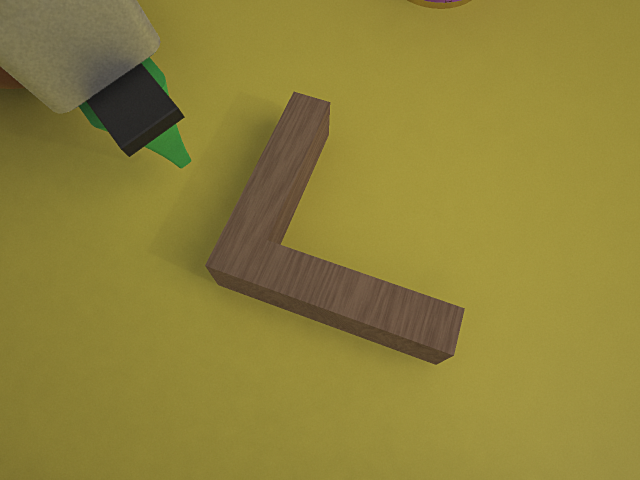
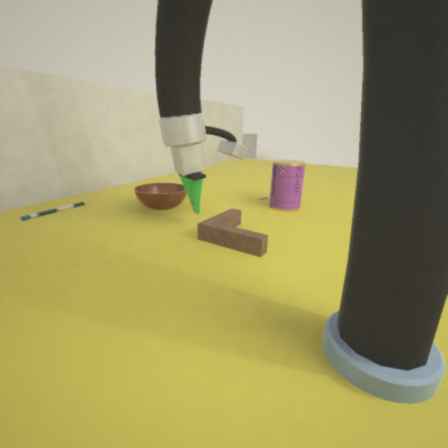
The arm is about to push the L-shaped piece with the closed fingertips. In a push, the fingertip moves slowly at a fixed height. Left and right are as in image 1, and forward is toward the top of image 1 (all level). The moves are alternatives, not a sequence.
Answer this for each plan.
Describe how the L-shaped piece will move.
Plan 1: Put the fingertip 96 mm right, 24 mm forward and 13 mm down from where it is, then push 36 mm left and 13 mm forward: It slides, and turns counterclockwise by about 20° (seen from above).
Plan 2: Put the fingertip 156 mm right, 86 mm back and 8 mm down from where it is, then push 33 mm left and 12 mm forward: It slides along with almost no turn.
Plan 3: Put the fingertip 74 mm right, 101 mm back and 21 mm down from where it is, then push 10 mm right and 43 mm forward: It slides, and turns counterclockwise by about 10° (seen from above).
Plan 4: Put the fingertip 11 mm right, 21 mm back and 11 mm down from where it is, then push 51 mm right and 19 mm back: It slides along with almost no turn.
